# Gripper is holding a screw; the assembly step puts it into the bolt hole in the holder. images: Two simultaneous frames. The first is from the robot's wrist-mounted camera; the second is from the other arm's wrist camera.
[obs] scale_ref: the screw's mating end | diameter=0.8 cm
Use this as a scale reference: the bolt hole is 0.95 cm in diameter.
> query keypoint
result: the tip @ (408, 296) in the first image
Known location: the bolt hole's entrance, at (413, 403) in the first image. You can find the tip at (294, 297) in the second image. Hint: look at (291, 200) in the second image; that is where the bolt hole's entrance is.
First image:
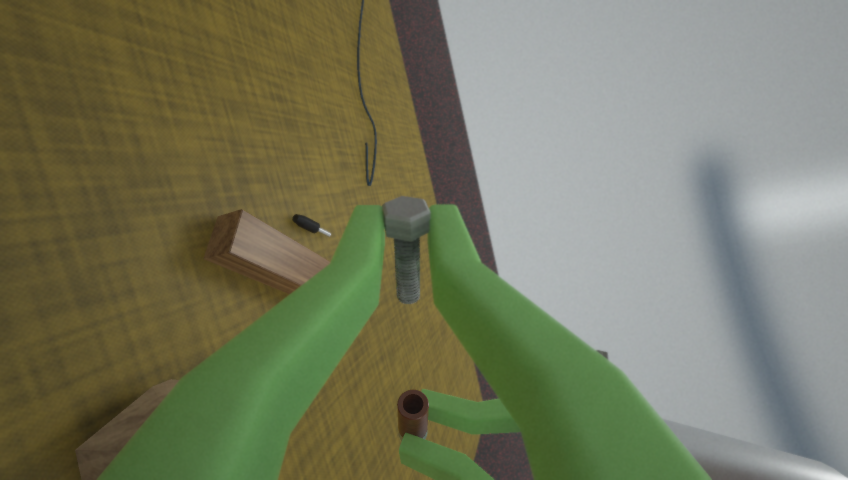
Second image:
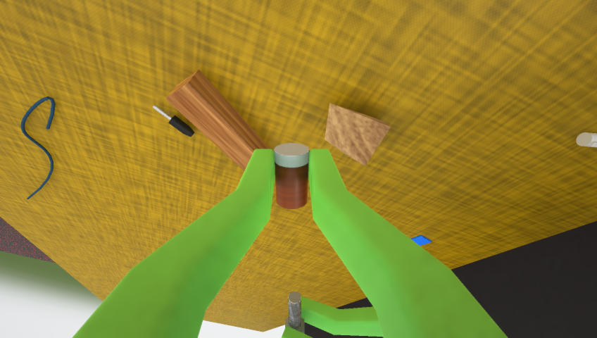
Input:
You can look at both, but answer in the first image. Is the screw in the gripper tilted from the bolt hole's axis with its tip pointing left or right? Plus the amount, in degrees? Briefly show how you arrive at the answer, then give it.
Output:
Tip at (408, 296)
30 mm back along its center line: (406, 220)
If it were straight, that would be at (407, 220)
The difference has a component of 1.7 px left
At about 3.51 px/mm, that's 1.7 / 3.51 = 0.5 mm
Its back end leans asin(0.5 / 30) = 1° that way, so its tip points right
Final answer: Right, 1°
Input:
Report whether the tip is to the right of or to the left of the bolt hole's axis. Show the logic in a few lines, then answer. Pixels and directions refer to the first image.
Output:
Tip at (408, 296), bolt hole at (413, 403)
Gap along the axis ≈ 69.0 mm
Pushed straight in, it lands at (408, 406)
Its miss has a component of 4.1 px left
Scale that way ≈ 2.2 px/mm
Offset = 4.1 / 2.2 = 1.9 mm
Final answer: Left
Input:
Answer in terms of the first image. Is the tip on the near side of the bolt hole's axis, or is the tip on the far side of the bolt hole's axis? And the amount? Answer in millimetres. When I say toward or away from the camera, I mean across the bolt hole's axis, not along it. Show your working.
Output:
The first image: tip at (408, 296), bolt hole at (413, 403)
The second image: tip at (294, 297), bolt hole at (291, 200)
Let g be the gap along the axis, d the offset away from the first image's camera, and s the offset to the right in the first image
s ≈ -1.9 mm
In the first image it looks 32.5 mm out along the axis: 0.49 g + 0.87 d + 0.01 s = 32.5
In the second image it looks 56.7 mm out along the axis: 0.83 g - 0.2 d + 0.52 s = 56.7
Solving: g = 69.1 mm, d = -1.6 mm
Final answer: Near side, 1.6 mm
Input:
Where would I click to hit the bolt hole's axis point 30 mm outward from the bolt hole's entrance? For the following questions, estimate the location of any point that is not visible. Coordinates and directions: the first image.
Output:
(413, 363)
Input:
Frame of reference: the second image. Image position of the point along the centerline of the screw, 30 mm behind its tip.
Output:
(294, 326)
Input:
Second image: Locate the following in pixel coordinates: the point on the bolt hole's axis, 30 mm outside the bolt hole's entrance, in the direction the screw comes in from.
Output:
(291, 249)
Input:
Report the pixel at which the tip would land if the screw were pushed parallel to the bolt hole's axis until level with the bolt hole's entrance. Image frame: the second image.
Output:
(295, 199)
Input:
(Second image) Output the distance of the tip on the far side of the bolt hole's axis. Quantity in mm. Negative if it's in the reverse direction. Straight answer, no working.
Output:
1.3
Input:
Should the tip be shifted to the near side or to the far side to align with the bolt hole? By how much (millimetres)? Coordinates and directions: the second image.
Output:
Near side, 1.3 mm
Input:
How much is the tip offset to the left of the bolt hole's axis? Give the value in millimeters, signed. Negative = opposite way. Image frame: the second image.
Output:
-1.9
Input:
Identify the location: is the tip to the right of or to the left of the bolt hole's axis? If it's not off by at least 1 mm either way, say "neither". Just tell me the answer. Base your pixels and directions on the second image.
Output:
Right
